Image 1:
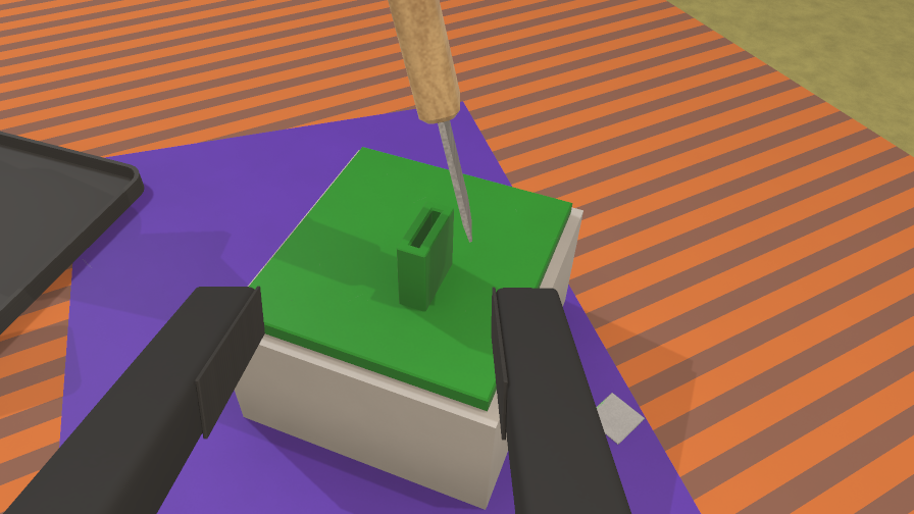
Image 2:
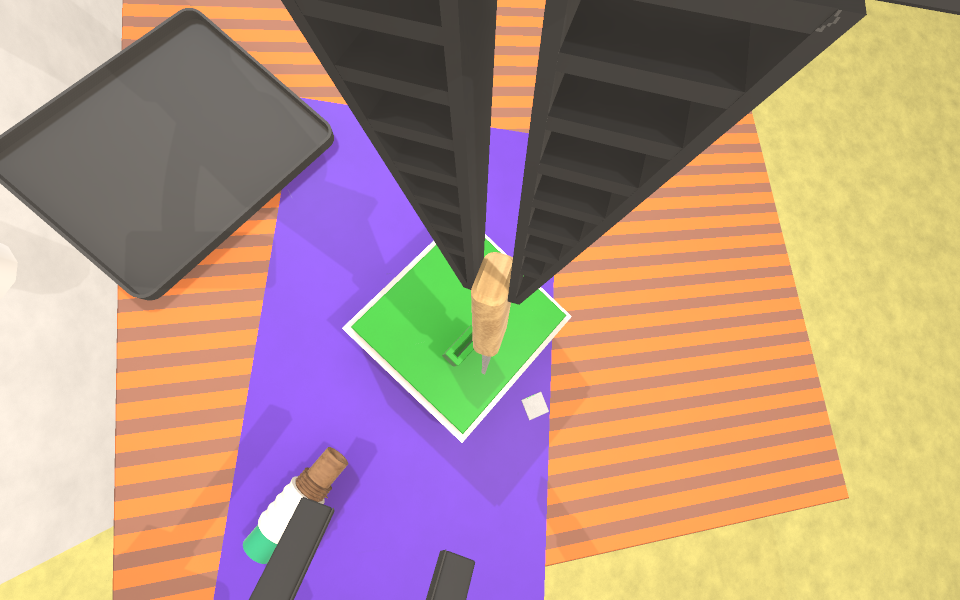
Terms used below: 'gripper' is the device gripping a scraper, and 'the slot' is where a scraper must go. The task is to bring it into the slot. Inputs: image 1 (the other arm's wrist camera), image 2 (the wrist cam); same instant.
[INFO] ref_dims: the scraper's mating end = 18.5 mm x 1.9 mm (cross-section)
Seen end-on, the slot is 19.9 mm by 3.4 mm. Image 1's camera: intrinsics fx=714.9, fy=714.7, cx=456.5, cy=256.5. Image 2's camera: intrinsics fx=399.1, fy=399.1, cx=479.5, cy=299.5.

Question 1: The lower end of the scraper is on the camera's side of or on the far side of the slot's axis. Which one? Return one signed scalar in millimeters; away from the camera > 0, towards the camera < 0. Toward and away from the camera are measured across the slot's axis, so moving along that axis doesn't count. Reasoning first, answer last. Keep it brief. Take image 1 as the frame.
Tip at (470, 230), slot at (426, 227)
Gap along the axis ≈ 4.9 mm
Pushed straight in, it lands at (469, 241)
Its miss has a component of 12.6 px towards the camera
Scale that way ≈ 1.96 px/mm
Offset = 12.6 / 1.96 = 6.4 mm
So: -6.4
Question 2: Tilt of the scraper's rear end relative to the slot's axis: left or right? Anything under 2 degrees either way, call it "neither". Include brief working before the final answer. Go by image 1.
Tip at (470, 230)
50 mm back along its center line: (437, 94)
If it were straight, that would be at (477, 107)
The difference has a component of 40.1 px left
At about 3.32 px/mm, that's 40.1 / 3.32 = 12.1 mm
Its rear end leans asin(12.1 / 50) = 14° that way, so its tip points right
So: Left
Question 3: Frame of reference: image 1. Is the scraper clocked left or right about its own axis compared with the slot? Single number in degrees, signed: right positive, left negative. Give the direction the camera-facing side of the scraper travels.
22
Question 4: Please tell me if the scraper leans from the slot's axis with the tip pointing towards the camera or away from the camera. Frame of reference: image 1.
Towards
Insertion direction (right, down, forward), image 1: [-0.03, 0.70, 0.71]
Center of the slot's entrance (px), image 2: (467, 343)
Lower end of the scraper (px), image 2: (488, 362)
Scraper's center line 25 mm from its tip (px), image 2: (489, 349)
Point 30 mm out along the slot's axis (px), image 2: (474, 339)
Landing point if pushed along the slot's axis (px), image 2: (486, 363)
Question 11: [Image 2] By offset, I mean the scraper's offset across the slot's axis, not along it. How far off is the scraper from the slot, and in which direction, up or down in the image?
11.8 mm down
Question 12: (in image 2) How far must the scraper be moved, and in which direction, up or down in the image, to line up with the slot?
11.8 mm up
